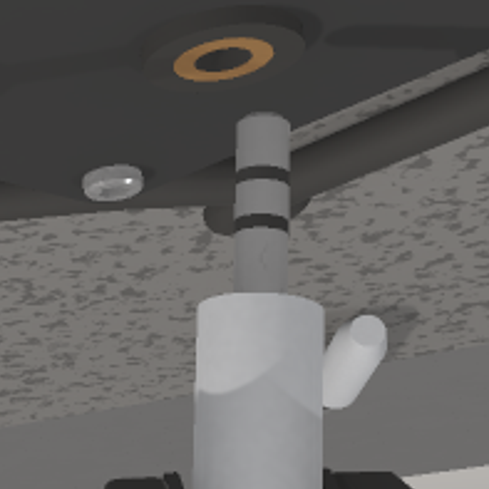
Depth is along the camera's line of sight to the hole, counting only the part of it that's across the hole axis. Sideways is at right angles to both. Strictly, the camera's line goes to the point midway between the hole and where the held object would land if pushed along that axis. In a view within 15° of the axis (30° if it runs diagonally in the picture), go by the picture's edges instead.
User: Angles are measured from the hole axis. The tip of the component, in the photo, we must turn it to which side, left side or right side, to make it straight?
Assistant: left
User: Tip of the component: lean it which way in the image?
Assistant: Left
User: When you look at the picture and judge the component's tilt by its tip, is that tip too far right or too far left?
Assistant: The tip is too far right.
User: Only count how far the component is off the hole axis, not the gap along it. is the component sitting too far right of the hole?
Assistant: yes
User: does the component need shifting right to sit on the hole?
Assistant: no
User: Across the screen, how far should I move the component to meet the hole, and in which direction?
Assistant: 2 mm to the left
